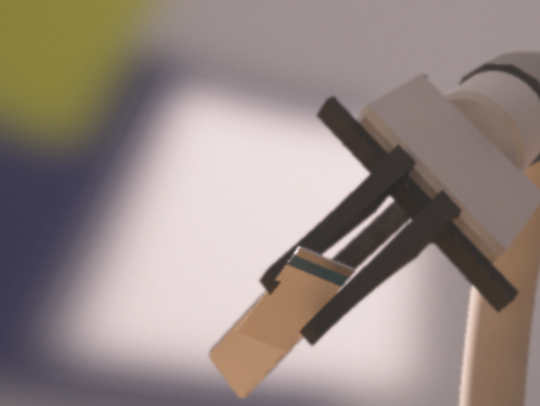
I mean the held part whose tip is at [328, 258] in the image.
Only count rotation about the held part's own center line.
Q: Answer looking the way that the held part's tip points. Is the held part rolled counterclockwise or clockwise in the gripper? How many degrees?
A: 30.5 degrees clockwise

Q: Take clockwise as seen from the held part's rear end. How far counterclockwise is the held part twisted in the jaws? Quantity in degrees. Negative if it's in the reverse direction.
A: -30.5
